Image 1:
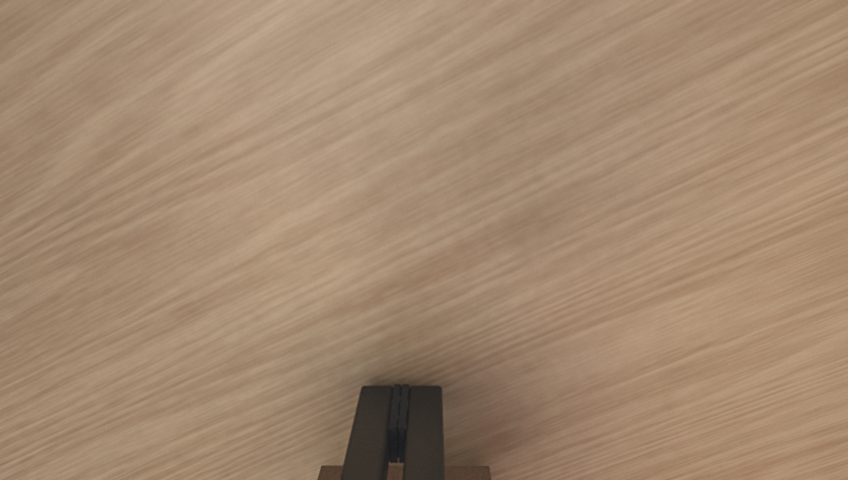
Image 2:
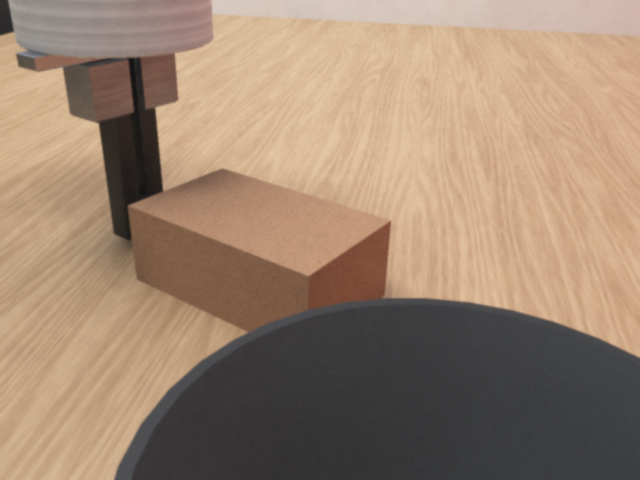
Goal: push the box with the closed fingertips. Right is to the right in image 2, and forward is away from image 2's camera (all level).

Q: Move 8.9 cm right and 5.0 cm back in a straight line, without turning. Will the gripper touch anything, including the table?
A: Yes.
